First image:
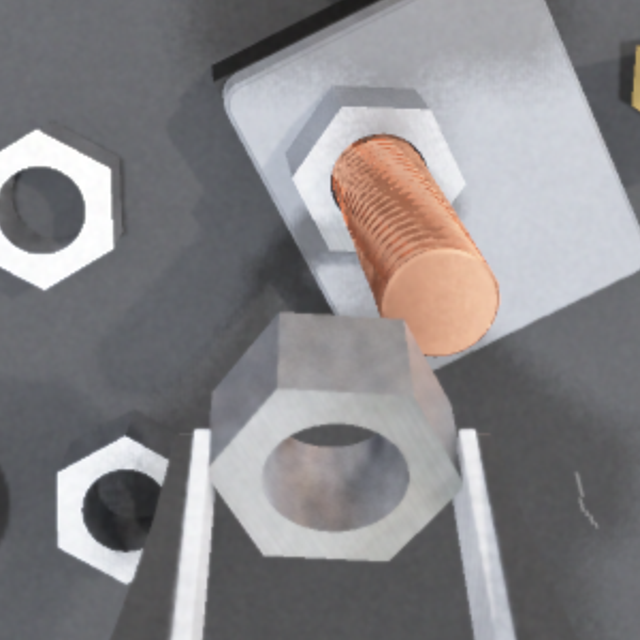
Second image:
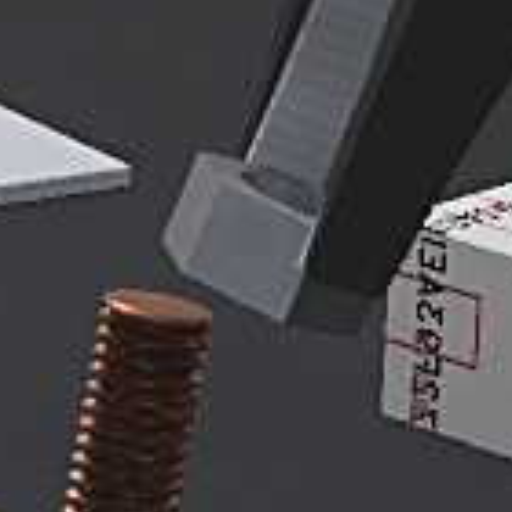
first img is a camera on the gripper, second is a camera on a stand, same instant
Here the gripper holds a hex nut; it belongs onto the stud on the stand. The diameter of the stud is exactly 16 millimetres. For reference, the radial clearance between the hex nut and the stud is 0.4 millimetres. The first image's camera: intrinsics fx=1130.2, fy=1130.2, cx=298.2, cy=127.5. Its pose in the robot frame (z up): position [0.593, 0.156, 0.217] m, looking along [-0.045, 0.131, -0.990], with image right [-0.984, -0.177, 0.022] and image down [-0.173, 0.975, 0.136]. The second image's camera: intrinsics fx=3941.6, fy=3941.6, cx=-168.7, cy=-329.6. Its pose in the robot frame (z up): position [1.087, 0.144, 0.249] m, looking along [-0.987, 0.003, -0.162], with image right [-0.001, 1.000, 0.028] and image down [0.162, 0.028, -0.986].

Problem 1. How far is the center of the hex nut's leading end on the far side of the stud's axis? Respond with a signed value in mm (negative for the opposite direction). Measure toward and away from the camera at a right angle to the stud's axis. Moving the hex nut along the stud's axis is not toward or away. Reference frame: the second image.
-11.4
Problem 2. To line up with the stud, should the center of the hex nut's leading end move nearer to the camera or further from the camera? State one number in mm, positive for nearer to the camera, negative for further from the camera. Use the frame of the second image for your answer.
-11.4
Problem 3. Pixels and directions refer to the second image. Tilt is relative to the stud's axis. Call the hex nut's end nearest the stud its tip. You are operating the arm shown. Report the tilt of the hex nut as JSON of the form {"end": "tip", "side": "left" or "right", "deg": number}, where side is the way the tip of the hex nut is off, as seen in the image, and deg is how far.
{"end": "tip", "side": "left", "deg": 12.6}
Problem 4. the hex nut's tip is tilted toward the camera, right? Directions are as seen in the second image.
no
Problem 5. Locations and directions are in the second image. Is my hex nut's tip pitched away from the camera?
Yes.
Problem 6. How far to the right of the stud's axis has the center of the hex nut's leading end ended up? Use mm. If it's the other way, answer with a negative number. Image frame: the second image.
12.9
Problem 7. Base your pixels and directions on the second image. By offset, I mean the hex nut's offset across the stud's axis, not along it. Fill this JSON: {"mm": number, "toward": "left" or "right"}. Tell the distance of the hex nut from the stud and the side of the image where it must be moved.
{"mm": 12.9, "toward": "left"}
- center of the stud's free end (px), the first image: (441, 304)
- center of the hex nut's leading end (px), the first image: (332, 397)
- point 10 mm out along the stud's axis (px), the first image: (460, 341)
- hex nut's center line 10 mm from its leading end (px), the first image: (334, 456)
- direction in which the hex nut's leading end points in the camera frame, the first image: [0.00, -0.48, 0.88]
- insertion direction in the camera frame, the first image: [-0.10, -0.29, 0.95]
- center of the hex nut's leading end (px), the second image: (257, 290)
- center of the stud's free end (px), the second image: (158, 303)
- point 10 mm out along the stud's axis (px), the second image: (171, 233)
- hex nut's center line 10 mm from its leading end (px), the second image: (286, 222)
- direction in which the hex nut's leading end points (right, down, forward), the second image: [-0.38, 0.92, 0.11]
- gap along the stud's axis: 6.7 mm
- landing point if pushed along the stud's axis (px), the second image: (249, 338)
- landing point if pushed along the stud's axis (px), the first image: (325, 370)
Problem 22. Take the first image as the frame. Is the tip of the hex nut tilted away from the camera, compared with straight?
No
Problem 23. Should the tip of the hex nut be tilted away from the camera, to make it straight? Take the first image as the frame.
Yes
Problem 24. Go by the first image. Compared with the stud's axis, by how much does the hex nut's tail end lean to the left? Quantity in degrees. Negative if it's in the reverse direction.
9.1
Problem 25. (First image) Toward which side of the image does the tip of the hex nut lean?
Right
